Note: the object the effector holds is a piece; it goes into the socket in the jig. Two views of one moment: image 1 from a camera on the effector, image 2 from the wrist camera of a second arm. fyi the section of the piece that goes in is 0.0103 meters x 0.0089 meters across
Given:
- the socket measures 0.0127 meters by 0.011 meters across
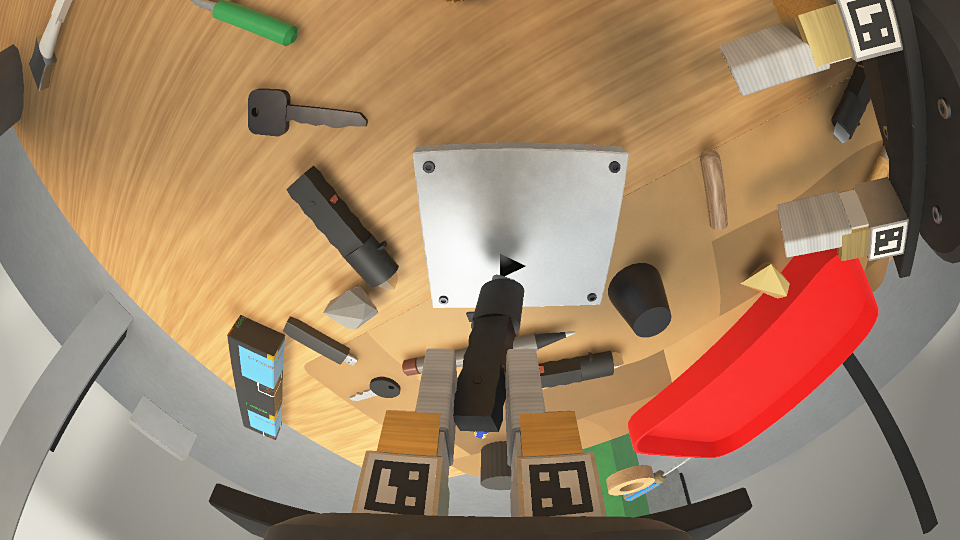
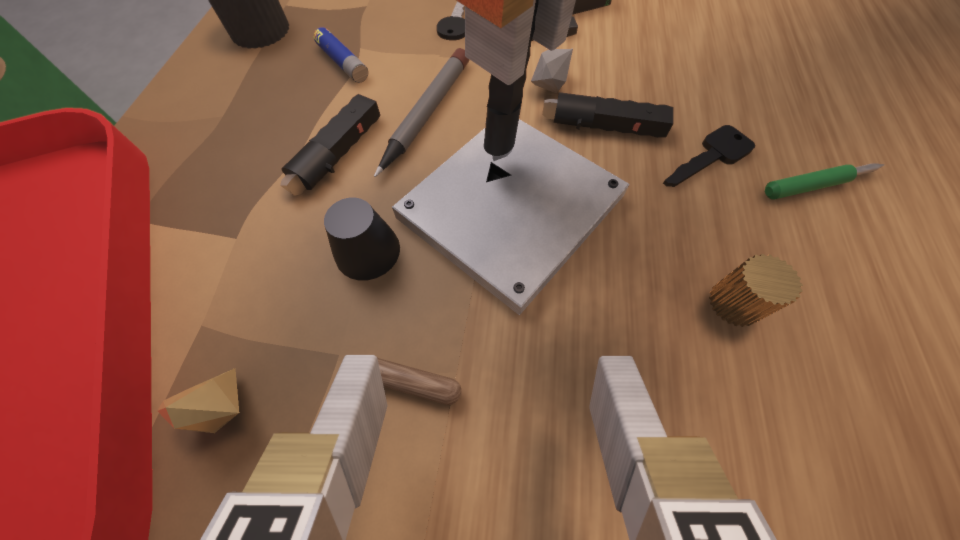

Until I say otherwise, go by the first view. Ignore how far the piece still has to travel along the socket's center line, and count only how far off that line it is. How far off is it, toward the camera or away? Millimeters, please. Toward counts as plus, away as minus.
-1.1 mm
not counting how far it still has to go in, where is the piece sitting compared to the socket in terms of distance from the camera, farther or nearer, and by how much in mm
farther, 1.1 mm
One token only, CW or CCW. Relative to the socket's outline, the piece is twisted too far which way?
CCW
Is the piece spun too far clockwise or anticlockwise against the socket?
anticlockwise
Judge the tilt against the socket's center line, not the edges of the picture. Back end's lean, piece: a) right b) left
b
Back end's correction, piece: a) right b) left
a
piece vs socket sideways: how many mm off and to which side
2.3 mm, left
